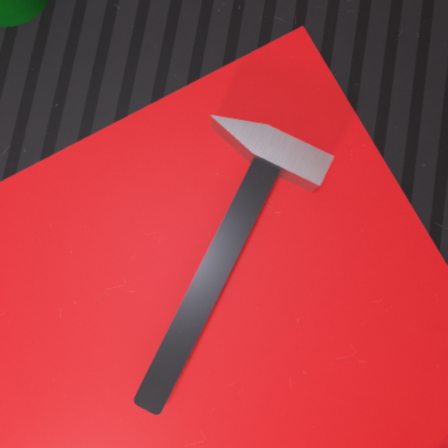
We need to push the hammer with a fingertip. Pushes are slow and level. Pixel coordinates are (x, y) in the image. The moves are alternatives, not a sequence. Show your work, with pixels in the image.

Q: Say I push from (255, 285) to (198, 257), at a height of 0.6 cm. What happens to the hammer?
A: Center of mass: (268, 168)
Looking along the push, its line passes 9.9 cm left of the center of mass.
Pushing on the left turns it clockwise.
Answer: It slides, and turns clockwise by about 20° (seen from above).

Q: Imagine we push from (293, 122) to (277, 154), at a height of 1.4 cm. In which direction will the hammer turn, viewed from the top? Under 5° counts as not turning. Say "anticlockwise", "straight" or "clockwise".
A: Center of mass: (268, 168)
Looking along the push, its line passes 0.2 cm left of the center of mass.
That leaves almost no lever to turn it.
Answer: straight

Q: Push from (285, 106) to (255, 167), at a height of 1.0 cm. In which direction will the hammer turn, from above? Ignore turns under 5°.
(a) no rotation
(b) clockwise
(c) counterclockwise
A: Center of mass: (268, 168)
Looking along the push, its line passes 1.1 cm right of the center of mass.
Pushing on the right turns it counterclockwise.
Answer: c
